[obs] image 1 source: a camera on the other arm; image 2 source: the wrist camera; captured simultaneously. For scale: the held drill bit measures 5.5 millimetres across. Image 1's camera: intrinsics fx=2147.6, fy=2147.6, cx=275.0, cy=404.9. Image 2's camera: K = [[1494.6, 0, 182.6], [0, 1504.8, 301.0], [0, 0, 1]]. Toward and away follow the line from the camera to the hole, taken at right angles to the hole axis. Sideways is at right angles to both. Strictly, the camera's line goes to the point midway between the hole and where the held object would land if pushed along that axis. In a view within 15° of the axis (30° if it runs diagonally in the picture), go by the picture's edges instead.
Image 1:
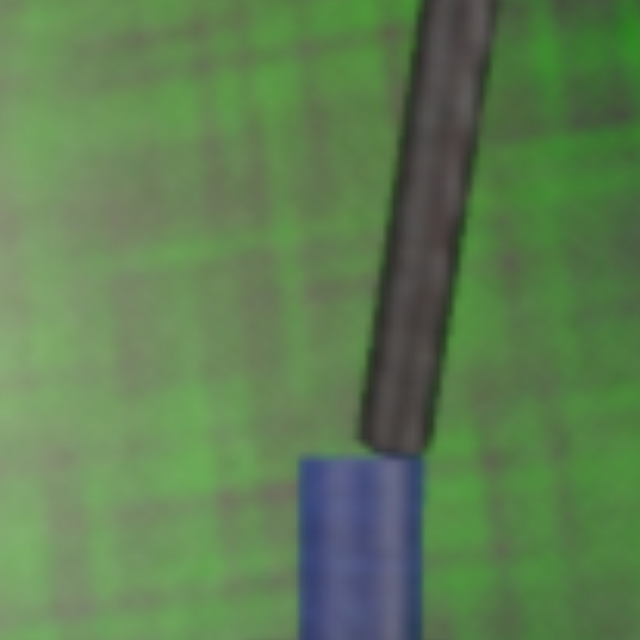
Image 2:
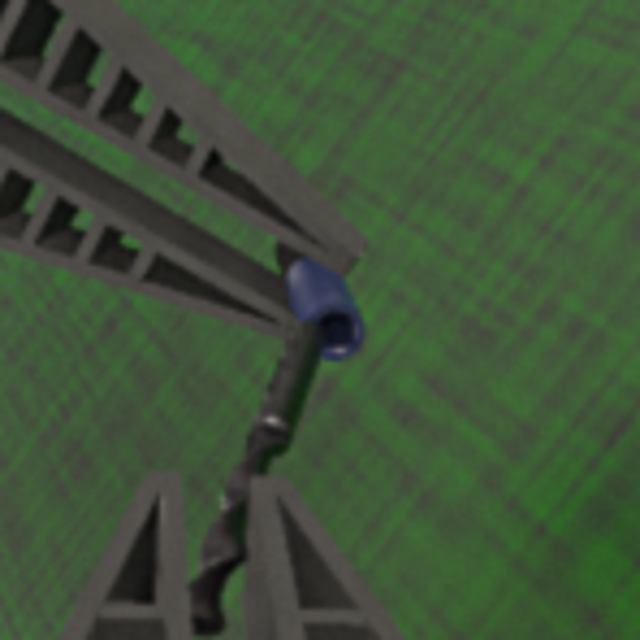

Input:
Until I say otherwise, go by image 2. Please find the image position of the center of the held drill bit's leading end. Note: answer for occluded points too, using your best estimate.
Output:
[309, 336]

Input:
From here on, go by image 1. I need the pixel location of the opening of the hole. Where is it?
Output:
[361, 457]

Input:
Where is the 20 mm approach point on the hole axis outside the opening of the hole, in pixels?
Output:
[364, 183]

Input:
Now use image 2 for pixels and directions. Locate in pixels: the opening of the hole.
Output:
[334, 332]

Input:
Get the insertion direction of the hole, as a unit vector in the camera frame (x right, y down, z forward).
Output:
[-0.06, -0.36, 0.93]

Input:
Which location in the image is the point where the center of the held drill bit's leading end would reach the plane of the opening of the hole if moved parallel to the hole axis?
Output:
[308, 334]

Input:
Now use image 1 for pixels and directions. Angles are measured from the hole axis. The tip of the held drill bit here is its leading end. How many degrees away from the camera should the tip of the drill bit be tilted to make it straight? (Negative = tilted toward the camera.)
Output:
-14°

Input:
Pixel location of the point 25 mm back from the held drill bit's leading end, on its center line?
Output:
[444, 101]

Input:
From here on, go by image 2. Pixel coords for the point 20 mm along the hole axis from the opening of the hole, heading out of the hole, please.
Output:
[357, 389]

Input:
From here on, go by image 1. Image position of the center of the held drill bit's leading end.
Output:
[392, 448]

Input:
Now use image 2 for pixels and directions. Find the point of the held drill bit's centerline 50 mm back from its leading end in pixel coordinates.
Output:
[248, 493]

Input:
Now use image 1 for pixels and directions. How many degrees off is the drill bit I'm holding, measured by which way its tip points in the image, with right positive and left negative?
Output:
-8°

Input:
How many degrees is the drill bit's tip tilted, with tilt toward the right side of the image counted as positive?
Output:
-8°

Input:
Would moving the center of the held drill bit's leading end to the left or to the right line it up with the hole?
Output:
left

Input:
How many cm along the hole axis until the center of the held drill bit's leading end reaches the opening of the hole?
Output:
0.08 cm

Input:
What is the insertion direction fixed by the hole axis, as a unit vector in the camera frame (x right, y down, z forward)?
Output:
[-0.01, 1.00, 0.01]

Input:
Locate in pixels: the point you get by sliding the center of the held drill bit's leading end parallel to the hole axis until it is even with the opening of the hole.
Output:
[392, 459]

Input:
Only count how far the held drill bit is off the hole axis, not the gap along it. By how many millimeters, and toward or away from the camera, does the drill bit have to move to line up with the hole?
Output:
3.2 mm away from the camera.

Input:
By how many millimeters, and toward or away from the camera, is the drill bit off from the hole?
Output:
3.2 mm toward the camera.
